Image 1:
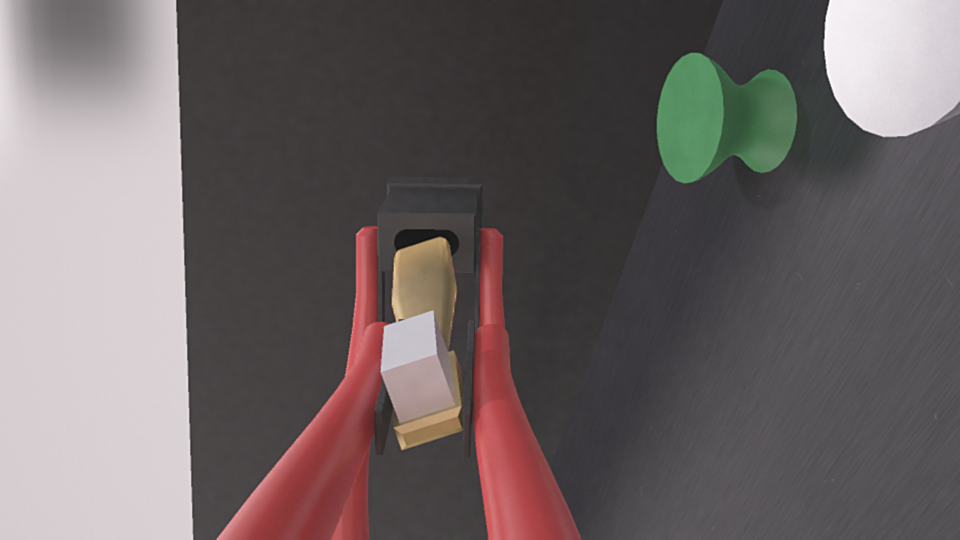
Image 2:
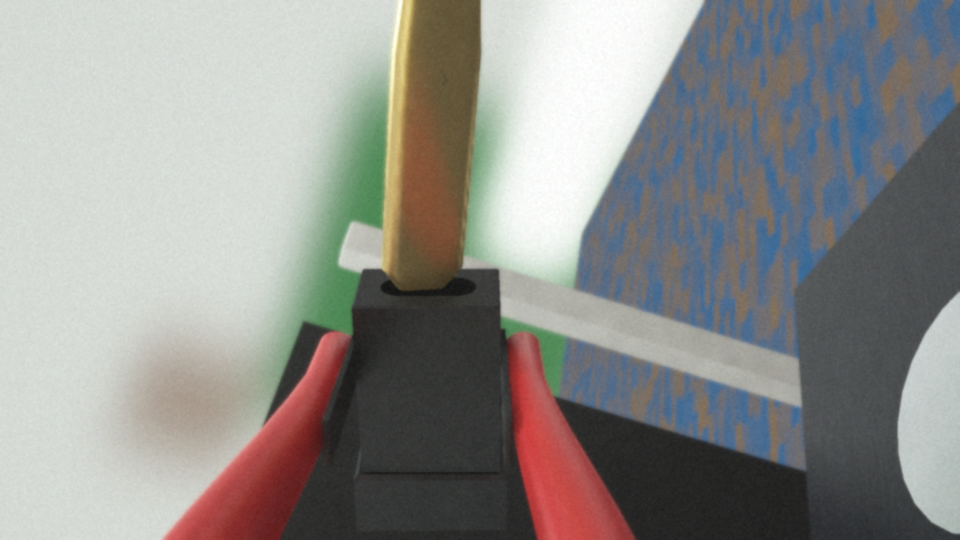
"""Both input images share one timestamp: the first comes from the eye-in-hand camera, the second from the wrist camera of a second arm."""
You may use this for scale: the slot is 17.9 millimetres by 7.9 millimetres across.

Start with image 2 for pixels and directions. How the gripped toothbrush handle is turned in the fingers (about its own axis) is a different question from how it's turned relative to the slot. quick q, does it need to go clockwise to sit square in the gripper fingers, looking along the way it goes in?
yes
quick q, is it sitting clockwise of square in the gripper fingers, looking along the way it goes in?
no
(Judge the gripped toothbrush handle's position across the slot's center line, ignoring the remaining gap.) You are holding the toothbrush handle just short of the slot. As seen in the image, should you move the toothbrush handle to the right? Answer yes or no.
Yes
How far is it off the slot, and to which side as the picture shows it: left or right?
1 mm to the left
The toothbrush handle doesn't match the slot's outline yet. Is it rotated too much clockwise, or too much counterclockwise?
It's rotated too much counterclockwise.
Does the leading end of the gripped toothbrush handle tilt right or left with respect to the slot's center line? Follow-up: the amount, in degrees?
5° left
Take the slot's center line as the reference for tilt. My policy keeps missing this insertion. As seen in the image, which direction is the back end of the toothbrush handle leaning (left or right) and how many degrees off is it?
Right, 5 degrees
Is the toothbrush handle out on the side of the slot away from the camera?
No
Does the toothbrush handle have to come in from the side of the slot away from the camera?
No
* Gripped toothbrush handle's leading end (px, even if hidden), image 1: (421, 248)
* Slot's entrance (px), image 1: (426, 243)
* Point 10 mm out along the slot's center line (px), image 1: (423, 252)
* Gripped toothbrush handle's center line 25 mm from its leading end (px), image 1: (423, 274)
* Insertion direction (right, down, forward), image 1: [0.01, -0.27, 0.96]
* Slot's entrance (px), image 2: (428, 286)
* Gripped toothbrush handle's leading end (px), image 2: (421, 285)
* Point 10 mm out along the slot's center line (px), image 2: (427, 236)
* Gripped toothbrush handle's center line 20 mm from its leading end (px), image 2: (428, 183)
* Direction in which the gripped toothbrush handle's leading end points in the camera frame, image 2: [-0.09, 0.90, 0.42]
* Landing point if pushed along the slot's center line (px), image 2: (421, 289)
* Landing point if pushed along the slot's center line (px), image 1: (422, 248)
